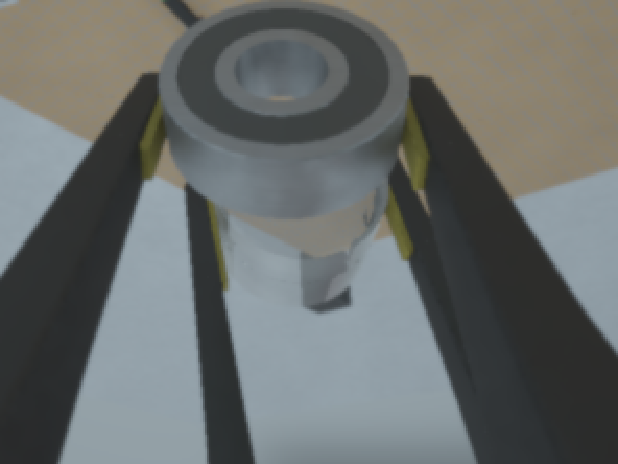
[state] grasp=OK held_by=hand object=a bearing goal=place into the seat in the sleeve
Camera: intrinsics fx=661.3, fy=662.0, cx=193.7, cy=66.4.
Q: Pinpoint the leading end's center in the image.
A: (281, 126)
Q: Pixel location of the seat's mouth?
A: (299, 175)
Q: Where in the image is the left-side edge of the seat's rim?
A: (218, 161)
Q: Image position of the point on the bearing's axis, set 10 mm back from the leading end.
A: (281, 84)
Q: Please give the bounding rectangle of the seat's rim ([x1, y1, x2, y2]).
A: [217, 107, 383, 253]
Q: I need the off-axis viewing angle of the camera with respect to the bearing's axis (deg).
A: 45
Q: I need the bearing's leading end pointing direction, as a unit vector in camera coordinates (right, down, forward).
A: [0.09, 0.77, 0.63]
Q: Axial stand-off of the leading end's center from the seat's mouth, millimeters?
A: 49 mm
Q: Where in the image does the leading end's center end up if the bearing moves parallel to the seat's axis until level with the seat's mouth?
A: (268, 238)
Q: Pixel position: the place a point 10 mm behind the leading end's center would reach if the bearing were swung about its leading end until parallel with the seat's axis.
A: (285, 93)
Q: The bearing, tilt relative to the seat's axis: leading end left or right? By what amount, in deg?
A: 5 degrees right
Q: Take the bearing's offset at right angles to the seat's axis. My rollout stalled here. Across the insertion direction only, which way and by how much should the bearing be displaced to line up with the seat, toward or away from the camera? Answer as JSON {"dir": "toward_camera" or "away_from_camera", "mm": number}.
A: {"dir": "away_from_camera", "mm": 19}
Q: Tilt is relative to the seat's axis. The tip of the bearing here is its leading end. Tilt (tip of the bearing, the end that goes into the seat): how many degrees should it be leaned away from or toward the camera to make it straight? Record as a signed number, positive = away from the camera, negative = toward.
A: 11°
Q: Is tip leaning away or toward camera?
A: toward
